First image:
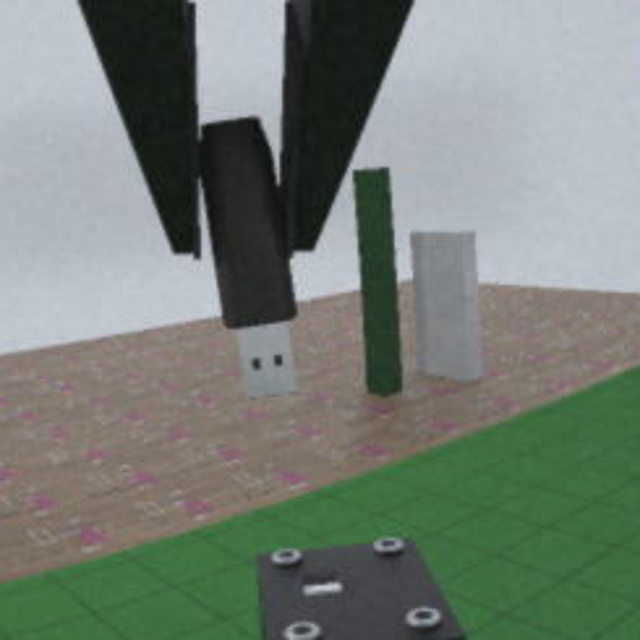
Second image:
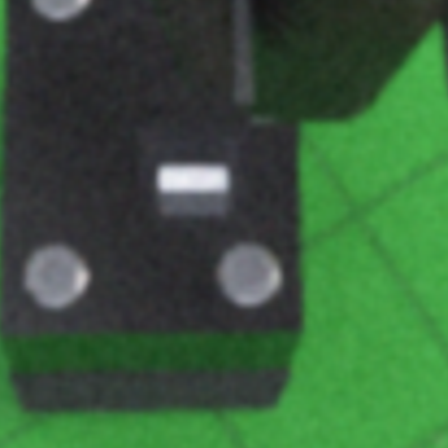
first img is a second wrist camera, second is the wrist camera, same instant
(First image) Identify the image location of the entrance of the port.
(322, 583)
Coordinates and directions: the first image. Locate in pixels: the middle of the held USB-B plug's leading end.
(271, 392)
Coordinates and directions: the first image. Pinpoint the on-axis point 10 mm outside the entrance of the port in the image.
(319, 532)
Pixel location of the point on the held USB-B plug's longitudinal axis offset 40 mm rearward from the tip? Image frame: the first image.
(233, 149)
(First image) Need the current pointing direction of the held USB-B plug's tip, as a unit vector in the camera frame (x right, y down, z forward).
[0.16, 0.99, 0.01]
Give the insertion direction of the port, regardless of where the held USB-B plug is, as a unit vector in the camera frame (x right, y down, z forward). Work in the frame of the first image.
[0.08, 1.00, 0.05]
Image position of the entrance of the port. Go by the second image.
(193, 177)
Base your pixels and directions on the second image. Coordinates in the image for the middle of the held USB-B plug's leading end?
(282, 80)
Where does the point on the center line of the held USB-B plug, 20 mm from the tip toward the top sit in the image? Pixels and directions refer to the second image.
(319, 16)
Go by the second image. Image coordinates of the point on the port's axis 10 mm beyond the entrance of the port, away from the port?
(196, 152)
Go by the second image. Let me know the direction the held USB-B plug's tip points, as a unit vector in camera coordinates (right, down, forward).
[-0.13, 0.27, 0.95]
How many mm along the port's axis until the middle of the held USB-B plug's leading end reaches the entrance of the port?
36 mm
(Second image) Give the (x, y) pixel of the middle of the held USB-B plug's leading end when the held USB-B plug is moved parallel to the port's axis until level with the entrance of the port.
(259, 180)
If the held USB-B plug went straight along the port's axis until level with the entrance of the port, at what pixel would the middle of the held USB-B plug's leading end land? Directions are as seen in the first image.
(284, 586)
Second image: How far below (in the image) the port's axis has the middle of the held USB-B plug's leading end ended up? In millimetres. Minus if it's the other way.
0
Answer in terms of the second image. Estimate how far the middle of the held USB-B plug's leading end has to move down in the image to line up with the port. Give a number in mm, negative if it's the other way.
0
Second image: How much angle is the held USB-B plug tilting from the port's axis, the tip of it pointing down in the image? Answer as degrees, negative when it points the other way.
-2
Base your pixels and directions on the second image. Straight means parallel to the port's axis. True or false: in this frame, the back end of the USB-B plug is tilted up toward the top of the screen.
False
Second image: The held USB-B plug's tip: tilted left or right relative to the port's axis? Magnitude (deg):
left, 4°
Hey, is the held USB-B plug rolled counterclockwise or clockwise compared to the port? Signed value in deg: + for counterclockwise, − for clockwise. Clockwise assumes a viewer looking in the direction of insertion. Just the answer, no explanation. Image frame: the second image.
0
